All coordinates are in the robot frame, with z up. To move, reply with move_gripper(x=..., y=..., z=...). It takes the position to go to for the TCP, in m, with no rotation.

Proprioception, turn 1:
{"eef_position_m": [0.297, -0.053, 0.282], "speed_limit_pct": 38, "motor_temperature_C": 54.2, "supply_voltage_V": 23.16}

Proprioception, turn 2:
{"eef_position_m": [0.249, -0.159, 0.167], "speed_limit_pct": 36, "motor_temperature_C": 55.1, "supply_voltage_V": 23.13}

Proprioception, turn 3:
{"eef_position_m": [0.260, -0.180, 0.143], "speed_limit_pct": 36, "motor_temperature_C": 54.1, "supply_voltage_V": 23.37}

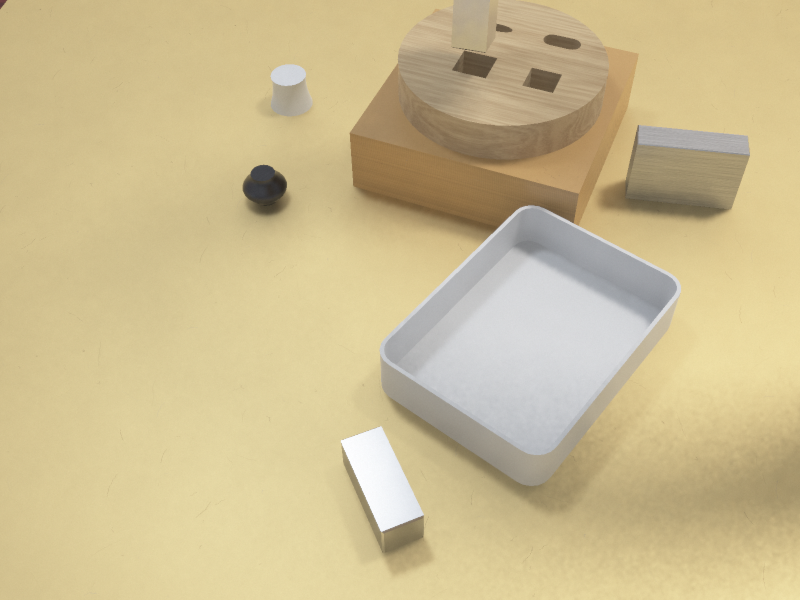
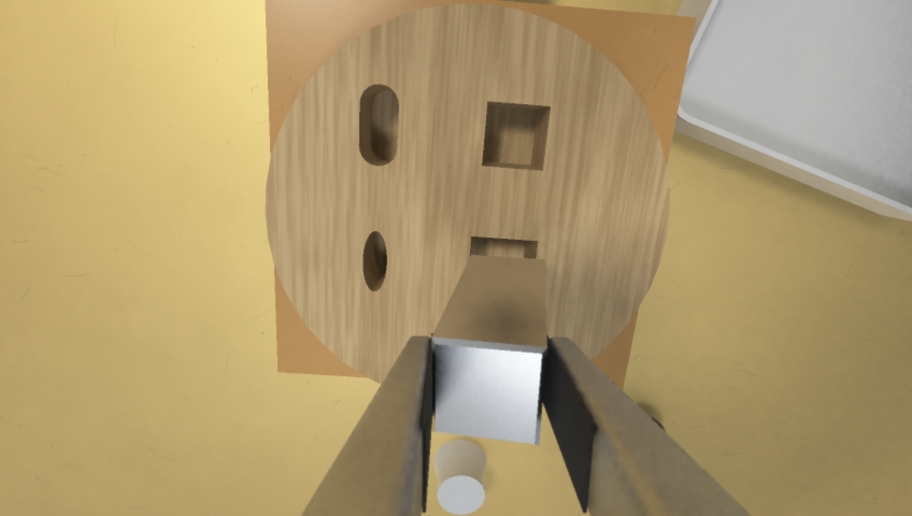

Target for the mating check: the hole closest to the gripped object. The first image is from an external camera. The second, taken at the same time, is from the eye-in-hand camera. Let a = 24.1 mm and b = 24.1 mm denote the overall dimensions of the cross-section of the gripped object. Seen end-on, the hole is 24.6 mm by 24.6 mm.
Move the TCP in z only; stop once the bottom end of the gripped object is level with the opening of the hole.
move_gripper(x=0.260, y=-0.180, z=0.127)

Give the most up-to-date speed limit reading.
36%

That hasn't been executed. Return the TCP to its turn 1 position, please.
move_gripper(x=0.297, y=-0.053, z=0.282)
